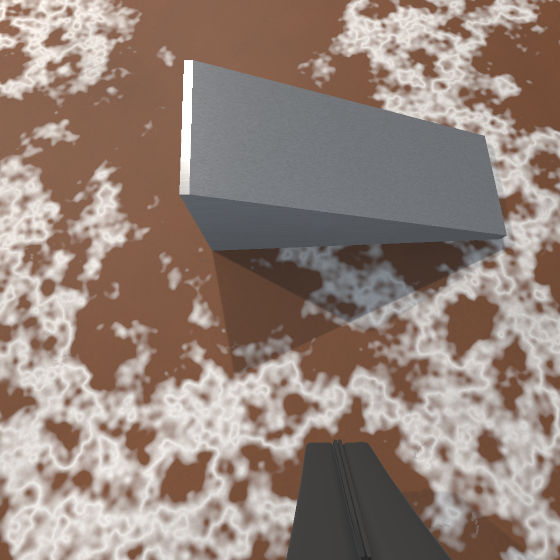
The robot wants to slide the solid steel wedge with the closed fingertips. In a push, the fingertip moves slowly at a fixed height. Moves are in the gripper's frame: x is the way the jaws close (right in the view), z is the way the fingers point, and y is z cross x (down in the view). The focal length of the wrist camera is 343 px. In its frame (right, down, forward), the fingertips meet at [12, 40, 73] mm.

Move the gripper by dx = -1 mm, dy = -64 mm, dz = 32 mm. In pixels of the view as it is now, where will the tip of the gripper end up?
[318, 168]

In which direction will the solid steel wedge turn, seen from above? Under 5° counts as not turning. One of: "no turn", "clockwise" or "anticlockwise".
no turn

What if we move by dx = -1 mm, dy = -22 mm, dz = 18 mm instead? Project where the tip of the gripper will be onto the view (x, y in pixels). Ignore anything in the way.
[321, 336]

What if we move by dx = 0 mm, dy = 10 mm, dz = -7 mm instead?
[340, 533]

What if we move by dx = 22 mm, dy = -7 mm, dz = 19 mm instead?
[408, 390]

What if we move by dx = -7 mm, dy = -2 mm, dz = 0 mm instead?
[305, 455]
